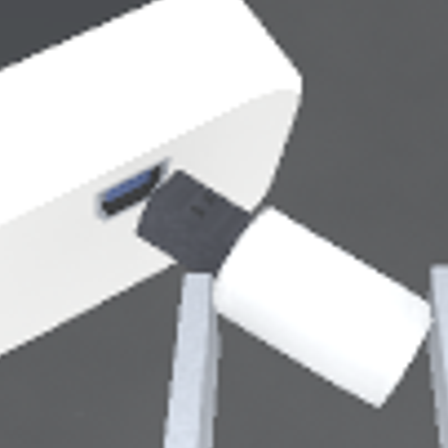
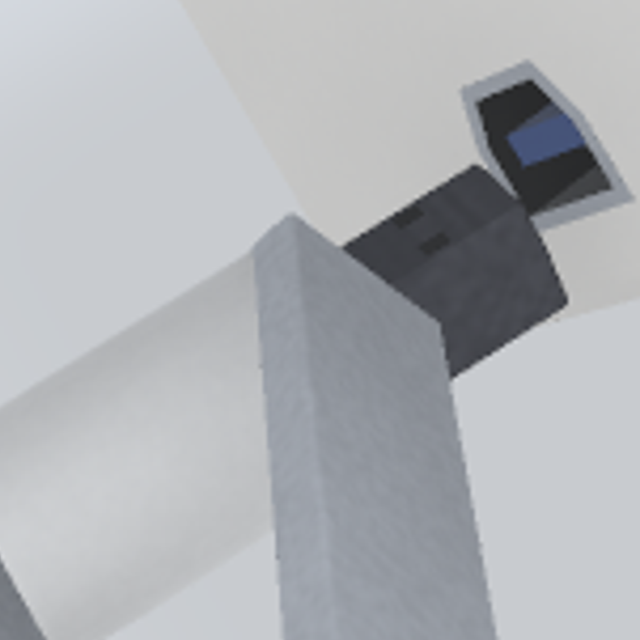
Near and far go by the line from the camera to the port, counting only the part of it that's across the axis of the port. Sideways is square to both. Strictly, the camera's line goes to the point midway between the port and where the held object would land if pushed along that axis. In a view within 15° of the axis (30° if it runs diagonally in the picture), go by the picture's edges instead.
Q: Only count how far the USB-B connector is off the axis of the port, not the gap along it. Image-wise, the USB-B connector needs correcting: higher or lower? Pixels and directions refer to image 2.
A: Higher

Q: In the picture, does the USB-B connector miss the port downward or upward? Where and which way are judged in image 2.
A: It misses downward in the picture.

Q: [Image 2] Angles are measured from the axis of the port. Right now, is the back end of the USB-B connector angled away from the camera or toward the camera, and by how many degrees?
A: Away from the camera, 24 degrees

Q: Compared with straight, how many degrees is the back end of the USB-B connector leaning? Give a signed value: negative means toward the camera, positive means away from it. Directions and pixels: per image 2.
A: +24°

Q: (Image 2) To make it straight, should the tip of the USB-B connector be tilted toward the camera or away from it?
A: The tip should be tilted 24° away from the camera.
